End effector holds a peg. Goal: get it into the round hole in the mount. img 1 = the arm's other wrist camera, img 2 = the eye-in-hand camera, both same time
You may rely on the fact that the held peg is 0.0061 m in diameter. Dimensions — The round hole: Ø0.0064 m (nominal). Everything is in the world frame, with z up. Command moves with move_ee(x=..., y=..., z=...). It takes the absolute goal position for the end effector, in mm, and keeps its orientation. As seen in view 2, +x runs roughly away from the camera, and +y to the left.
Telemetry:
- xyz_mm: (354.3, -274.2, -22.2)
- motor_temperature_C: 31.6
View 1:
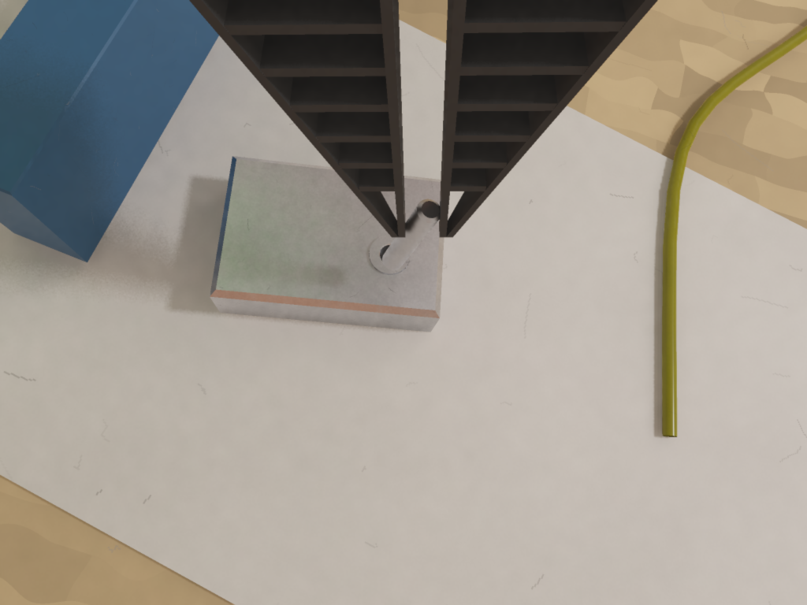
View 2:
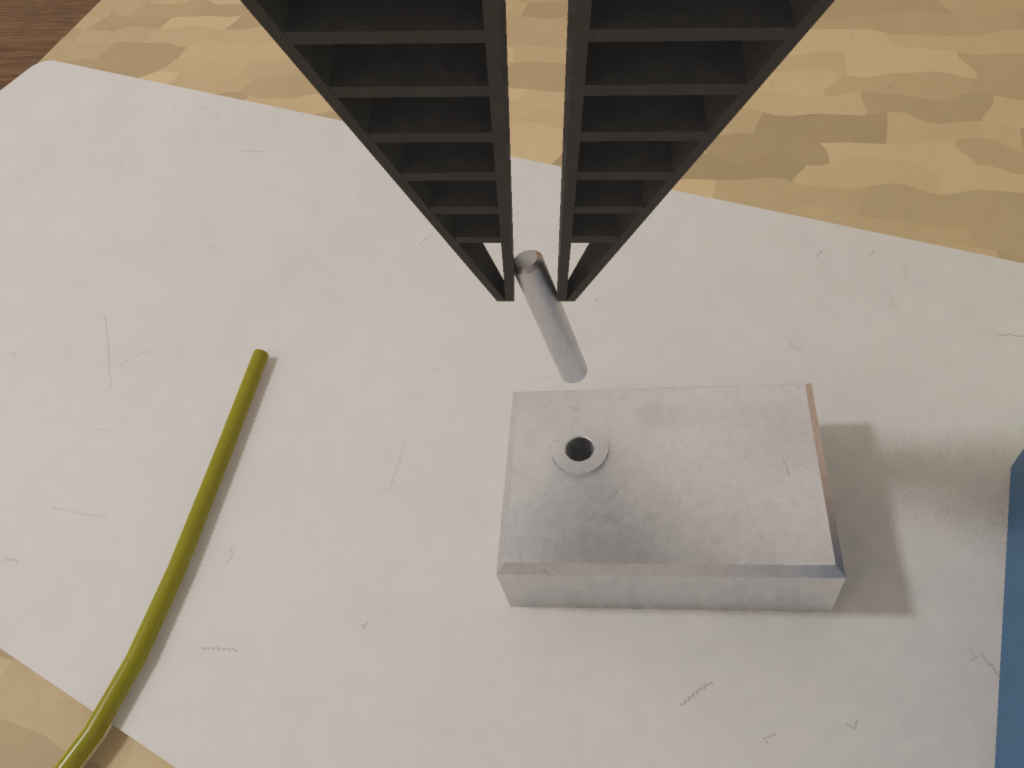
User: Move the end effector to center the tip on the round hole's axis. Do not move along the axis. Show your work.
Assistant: Now at (354.3, -274.2, -22.2)
Move by (-8.6, 0.3, 0.0)
x: 354.3 - 8.6 = 345.7
y: -274.2 + 0.3 = -273.9
z: -22.2 + 0.0 = -22.2
So: move_ee(x=345.7, y=-273.9, z=-22.2)
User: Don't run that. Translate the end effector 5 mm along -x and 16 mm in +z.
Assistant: move_ee(x=349.3, y=-274.2, z=-6.2)
